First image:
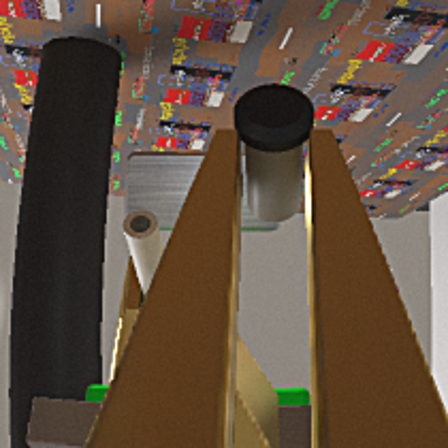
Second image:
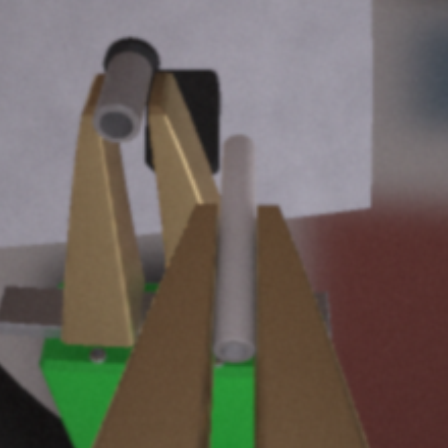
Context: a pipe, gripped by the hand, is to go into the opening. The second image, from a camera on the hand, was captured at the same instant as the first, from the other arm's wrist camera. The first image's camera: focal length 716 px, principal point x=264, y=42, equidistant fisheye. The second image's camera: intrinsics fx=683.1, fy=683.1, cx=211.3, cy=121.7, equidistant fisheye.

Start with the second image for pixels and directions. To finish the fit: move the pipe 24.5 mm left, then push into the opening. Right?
Yes. It's already straight, so go ahead.

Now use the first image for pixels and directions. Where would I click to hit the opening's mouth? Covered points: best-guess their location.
x=274, y=201

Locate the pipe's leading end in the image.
x=140, y=223

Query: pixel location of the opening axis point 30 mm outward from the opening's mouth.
x=274, y=283

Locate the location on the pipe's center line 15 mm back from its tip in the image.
x=151, y=266

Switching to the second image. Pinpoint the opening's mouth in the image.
x=116, y=125

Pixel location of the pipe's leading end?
x=239, y=147

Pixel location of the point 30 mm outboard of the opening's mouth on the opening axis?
x=89, y=236

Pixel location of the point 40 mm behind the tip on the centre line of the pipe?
x=235, y=313

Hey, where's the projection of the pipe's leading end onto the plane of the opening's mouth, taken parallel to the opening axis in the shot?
x=239, y=140

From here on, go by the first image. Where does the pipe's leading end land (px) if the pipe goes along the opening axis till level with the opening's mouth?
x=138, y=217
